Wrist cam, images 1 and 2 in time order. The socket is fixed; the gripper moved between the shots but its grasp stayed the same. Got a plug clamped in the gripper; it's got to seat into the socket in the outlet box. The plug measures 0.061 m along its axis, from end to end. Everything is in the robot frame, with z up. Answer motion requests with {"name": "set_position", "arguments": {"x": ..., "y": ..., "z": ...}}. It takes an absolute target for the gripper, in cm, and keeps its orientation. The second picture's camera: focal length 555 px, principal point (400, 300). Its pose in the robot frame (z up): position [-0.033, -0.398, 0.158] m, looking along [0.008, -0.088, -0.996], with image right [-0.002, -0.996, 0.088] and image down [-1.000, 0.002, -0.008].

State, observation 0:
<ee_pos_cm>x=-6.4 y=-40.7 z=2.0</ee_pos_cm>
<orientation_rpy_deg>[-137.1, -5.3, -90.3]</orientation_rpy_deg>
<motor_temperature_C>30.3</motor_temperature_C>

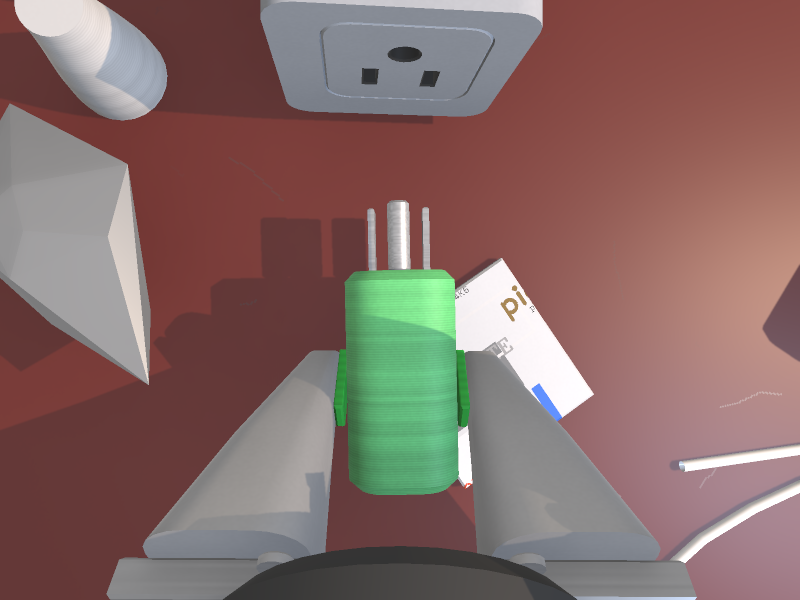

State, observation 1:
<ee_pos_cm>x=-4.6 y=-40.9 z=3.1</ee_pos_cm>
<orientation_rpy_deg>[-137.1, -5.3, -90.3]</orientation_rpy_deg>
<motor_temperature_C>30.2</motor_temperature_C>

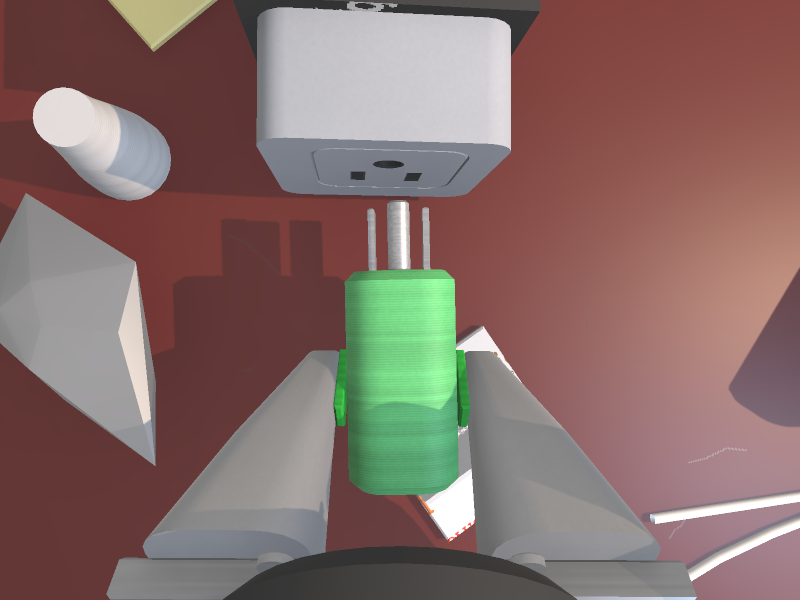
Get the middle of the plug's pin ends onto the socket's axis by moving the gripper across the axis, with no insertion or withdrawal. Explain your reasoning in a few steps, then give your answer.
Now at x=-4.6 y=-40.9 z=3.1
Move by x=0.0 y=0.3 z=0.3
x: -4.6 + 0.0 = -4.6
y: -40.9 + 0.3 = -40.6
z: 3.1 + 0.3 = 3.4
Final answer: {"name": "set_position", "arguments": {"x": -4.6, "y": -40.6, "z": 3.4}}

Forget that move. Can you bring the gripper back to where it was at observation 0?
{"name": "set_position", "arguments": {"x": -6.4, "y": -40.7, "z": 2.0}}

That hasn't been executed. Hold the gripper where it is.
{"name": "set_position", "arguments": {"x": -4.6, "y": -40.9, "z": 3.1}}
